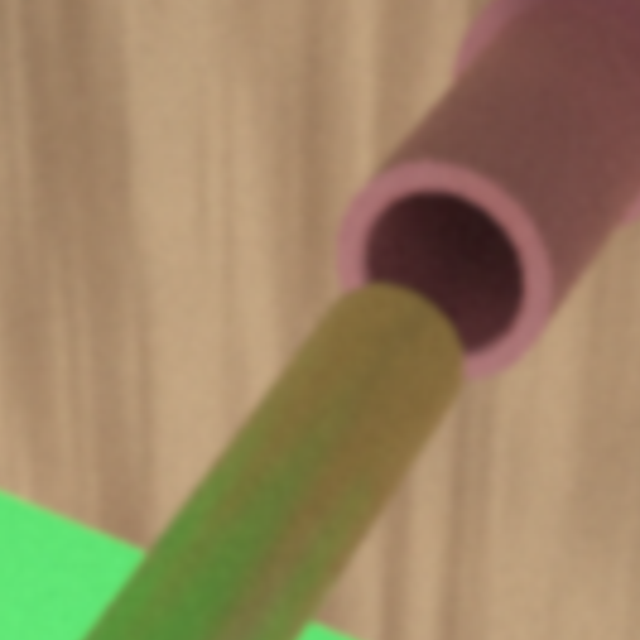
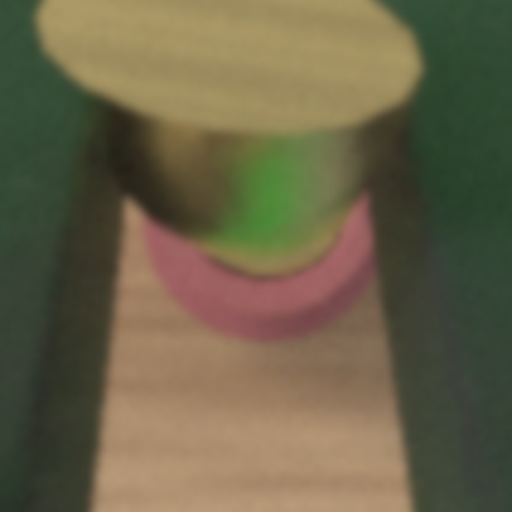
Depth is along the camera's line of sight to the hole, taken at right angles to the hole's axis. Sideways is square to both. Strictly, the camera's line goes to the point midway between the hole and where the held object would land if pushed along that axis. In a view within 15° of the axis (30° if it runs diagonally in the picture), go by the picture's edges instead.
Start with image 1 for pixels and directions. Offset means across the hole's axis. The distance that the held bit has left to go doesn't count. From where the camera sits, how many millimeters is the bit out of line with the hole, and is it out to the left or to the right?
0.7 mm, to the right

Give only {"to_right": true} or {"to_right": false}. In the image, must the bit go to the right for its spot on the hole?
{"to_right": false}

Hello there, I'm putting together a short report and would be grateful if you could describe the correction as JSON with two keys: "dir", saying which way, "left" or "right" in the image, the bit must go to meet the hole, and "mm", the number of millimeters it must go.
{"dir": "left", "mm": 0.7}

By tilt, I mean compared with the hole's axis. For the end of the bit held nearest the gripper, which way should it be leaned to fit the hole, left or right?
left

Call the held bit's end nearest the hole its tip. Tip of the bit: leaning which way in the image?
Left

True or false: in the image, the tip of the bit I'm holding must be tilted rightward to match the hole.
True
